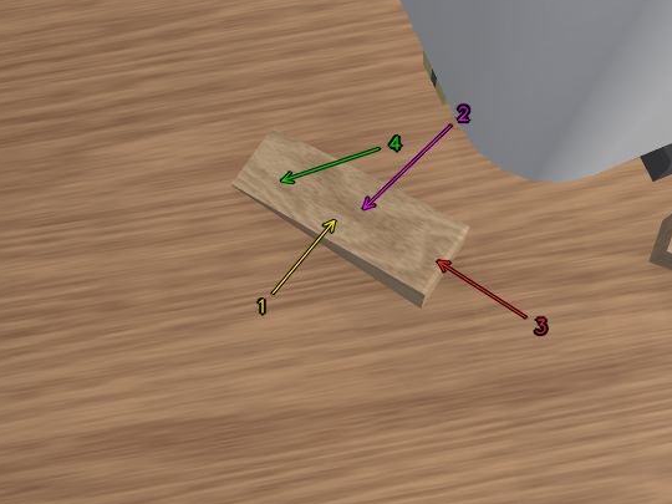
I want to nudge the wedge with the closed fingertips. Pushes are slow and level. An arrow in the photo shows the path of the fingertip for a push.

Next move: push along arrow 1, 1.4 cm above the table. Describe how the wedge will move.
It slides, and turns clockwise by about 20° (seen from above).
